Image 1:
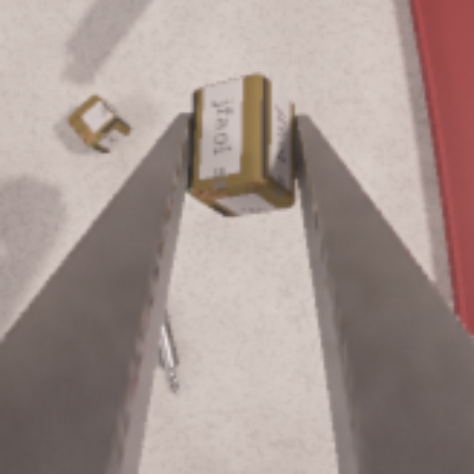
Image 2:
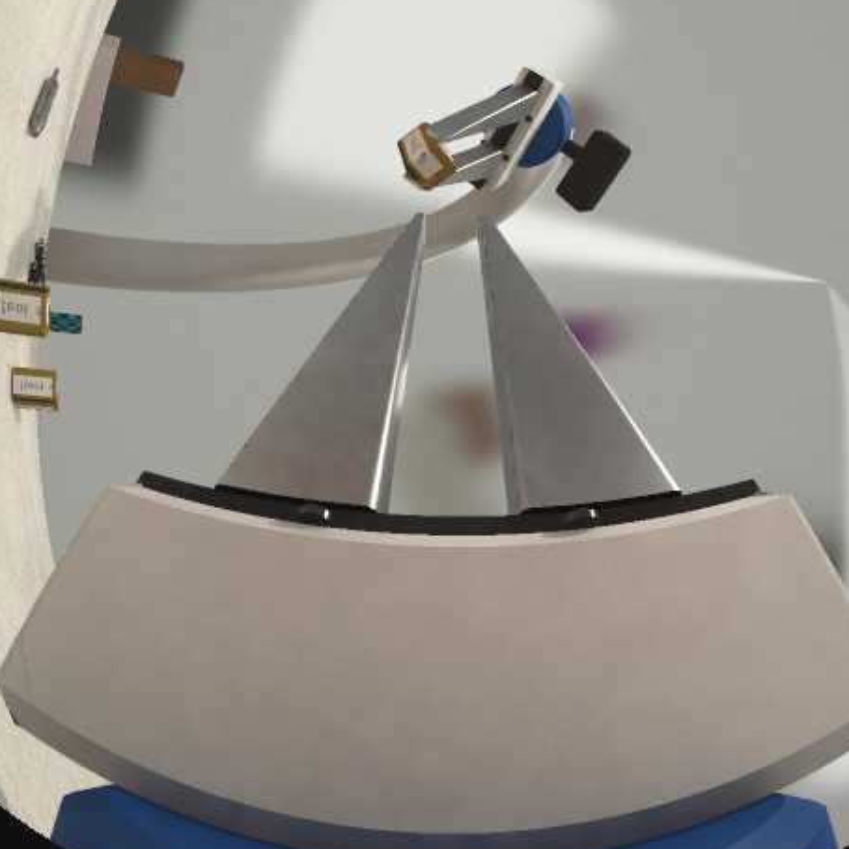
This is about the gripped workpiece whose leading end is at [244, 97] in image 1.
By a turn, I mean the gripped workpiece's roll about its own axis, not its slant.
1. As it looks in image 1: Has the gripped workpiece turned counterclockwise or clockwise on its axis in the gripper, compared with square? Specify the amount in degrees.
28.8° counterclockwise
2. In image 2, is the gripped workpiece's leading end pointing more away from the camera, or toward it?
Toward
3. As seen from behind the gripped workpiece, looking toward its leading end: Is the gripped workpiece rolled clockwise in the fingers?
No
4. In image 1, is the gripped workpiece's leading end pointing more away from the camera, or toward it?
Away
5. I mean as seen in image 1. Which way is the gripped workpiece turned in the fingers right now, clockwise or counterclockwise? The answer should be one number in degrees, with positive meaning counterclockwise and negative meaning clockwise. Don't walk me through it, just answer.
28.8
